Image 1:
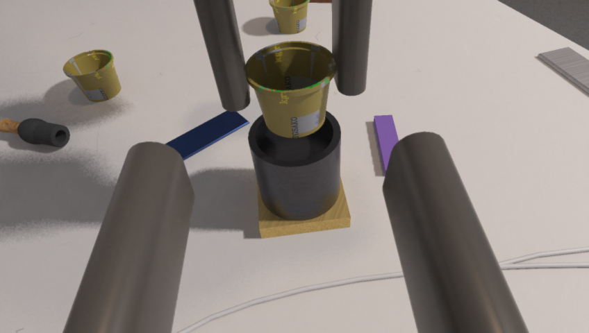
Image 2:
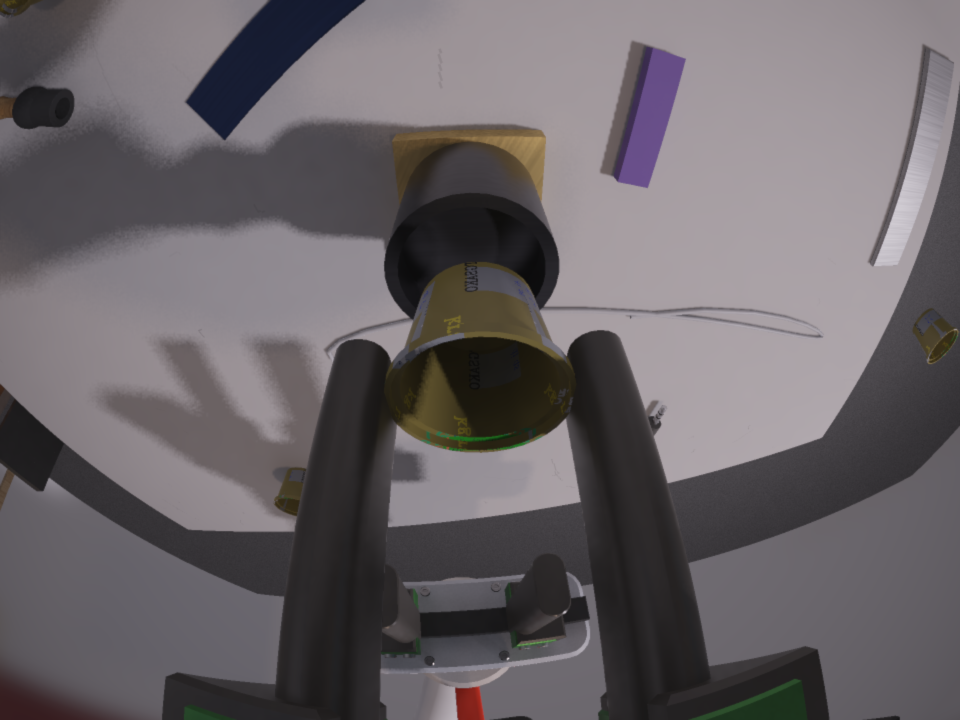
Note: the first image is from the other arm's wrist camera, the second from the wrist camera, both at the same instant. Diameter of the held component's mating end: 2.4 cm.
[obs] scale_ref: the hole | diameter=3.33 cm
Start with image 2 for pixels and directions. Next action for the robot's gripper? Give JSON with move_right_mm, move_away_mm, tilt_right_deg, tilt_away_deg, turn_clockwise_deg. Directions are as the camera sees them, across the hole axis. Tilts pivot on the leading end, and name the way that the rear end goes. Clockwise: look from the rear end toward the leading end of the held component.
{"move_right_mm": -0.9, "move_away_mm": -2.2, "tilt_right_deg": 0, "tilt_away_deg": 0, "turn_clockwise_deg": 0}
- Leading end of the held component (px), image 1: (295, 117)
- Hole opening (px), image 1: (294, 132)
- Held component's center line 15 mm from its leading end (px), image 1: (292, 86)
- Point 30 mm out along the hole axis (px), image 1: (287, 72)
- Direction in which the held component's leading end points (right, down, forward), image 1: [0.08, 0.67, 0.73]
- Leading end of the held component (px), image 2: (477, 310)
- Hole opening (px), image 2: (471, 273)
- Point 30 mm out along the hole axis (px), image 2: (474, 374)
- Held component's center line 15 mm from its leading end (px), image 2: (479, 362)
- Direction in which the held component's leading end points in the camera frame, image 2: [-0.04, -0.73, 0.68]
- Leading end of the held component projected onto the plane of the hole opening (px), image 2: (476, 281)
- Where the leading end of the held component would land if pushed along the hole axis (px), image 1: (296, 135)

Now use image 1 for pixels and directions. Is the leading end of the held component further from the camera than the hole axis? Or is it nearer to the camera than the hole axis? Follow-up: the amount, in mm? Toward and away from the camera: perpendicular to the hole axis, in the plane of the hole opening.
2.2 mm nearer

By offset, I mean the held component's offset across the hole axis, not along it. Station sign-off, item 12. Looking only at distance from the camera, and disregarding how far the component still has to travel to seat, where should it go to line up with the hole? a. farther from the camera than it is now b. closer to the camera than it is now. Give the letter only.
a

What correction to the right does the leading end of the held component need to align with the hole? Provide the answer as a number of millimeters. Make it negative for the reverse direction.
-1.0
